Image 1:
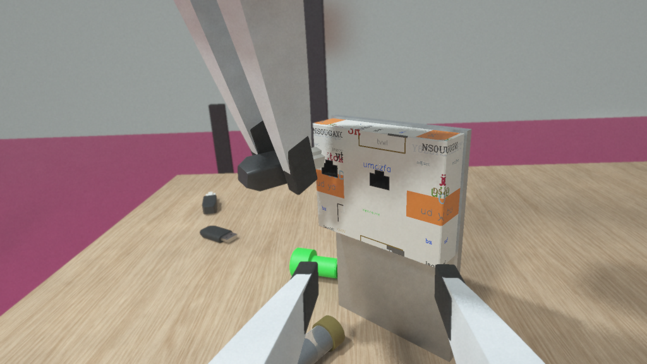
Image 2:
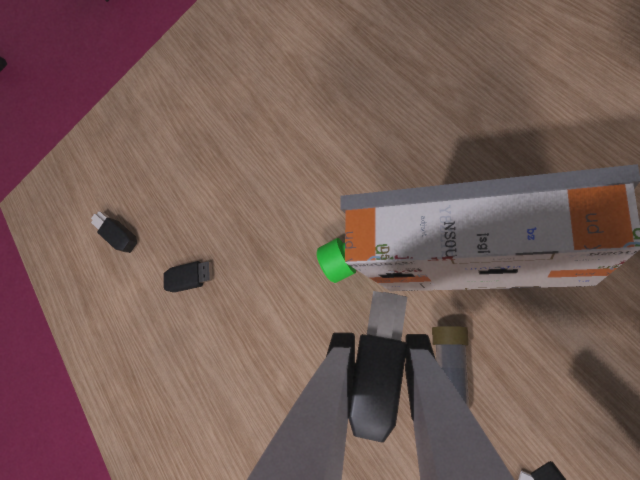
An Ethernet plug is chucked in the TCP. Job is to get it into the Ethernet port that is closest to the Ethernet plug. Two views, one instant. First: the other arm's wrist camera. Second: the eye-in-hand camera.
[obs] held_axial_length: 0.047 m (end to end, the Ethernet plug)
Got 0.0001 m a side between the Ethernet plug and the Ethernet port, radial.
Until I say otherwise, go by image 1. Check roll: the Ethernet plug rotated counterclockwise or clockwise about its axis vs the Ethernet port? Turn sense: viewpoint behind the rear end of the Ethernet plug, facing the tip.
Clockwise
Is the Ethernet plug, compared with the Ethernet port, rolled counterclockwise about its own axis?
No
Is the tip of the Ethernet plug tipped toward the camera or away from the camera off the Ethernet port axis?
Toward
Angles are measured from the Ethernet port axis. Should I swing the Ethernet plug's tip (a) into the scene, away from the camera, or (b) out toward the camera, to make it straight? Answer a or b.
a
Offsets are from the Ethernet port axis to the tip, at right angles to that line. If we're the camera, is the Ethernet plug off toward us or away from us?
toward us
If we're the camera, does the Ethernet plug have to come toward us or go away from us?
away from us
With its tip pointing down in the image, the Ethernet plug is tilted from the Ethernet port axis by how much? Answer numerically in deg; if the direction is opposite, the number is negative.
3.9
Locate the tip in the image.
(318, 157)
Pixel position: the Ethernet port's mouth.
(329, 169)
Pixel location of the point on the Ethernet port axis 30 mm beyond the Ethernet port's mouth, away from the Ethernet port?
(291, 184)
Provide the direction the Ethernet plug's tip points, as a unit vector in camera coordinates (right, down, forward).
[0.78, -0.24, 0.58]
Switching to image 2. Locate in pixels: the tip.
(390, 294)
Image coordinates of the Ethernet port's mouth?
(396, 275)
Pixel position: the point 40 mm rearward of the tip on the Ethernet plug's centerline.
(372, 414)
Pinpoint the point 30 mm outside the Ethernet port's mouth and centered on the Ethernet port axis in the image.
(398, 359)
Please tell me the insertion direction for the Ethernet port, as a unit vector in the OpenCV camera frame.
[0.03, -0.97, 0.25]
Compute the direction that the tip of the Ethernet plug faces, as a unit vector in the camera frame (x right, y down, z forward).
[0.18, -0.97, 0.19]
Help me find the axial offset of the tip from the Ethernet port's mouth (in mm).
8.3 mm
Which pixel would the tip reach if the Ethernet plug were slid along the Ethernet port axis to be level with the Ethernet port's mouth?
(389, 271)
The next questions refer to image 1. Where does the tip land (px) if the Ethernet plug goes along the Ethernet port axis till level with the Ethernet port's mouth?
(328, 153)
